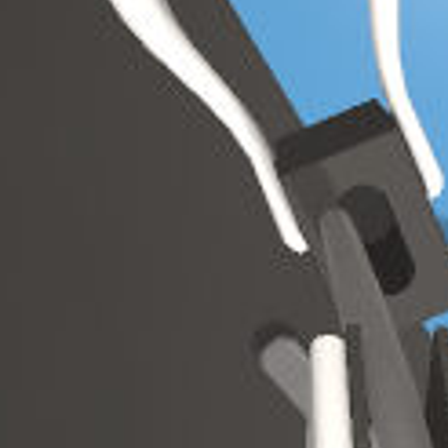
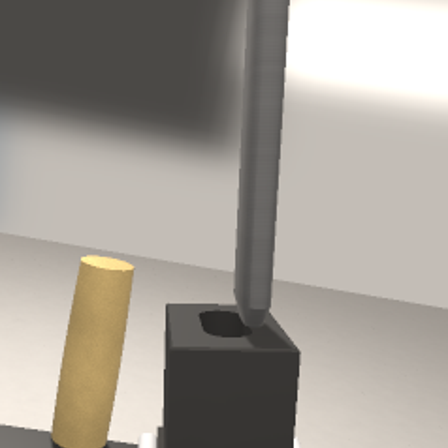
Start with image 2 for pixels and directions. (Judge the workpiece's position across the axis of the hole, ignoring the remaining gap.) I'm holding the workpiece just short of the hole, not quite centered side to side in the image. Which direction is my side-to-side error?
Rightward.
